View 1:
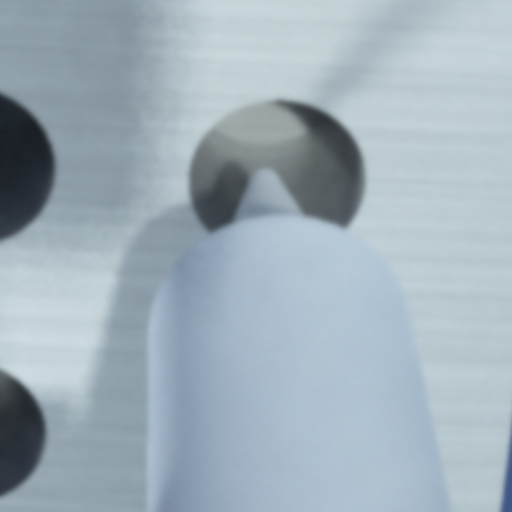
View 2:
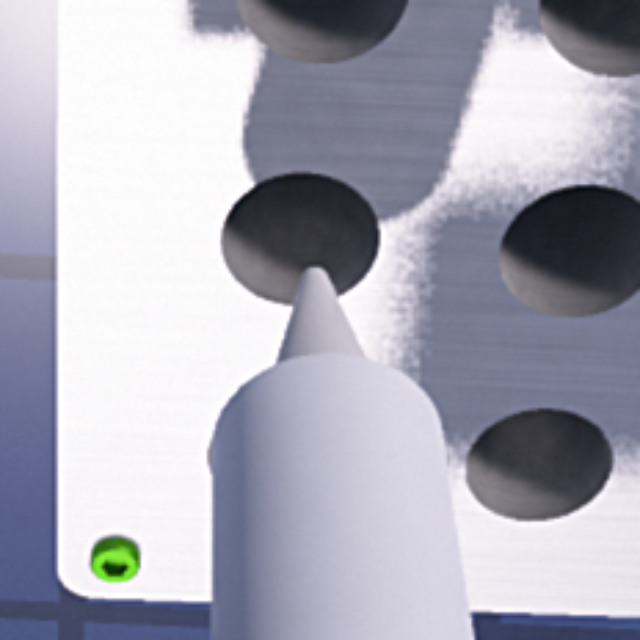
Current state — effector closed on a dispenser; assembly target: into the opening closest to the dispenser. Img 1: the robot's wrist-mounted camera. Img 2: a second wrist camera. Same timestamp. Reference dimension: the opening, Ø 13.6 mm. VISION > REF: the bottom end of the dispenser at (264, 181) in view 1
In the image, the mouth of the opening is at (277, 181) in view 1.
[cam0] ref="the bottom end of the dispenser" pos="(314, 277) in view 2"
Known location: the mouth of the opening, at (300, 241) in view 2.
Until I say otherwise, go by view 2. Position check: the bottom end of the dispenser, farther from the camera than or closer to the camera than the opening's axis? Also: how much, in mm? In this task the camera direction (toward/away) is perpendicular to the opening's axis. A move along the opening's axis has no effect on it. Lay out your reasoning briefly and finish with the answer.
View 2: tip at (314, 277), opening at (300, 241)
View 1: tip at (264, 181), opening at (277, 181)
Let g be the gap along the axis, d the offset away from view 2's camera, and s the offset to the right in view 2
s ≈ 1.0 mm
In view 2 it looks 3.1 mm out along the axis: 0.56 g + 0.83 d = 3.1
In view 1 it looks 0.0 mm out along the axis: 0.45 g - 0.89 d - 0.03 s = 0.0
Solving: g = 3.2 mm, d = 1.6 mm
Answer: farther, 1.6 mm

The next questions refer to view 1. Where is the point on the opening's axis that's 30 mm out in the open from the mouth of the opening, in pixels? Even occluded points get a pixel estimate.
(300, 393)

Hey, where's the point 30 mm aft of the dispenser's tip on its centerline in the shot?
(286, 399)

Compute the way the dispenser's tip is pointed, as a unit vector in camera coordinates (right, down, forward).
[0.00, -0.40, 0.92]

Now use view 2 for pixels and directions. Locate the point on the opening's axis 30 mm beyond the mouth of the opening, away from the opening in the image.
(315, 474)

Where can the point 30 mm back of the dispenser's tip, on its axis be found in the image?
(332, 520)

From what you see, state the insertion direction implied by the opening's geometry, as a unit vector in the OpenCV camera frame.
[0.00, -0.56, 0.83]

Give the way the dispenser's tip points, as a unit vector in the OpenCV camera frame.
[0.00, -0.56, 0.83]

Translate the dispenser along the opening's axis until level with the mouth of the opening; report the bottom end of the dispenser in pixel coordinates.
(312, 256)

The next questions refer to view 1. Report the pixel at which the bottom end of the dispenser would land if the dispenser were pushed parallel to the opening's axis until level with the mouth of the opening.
(262, 162)

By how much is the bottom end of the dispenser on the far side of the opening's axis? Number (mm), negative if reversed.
-1.7

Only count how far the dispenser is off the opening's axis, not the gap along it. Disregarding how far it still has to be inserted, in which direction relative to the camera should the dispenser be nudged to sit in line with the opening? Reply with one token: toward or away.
away
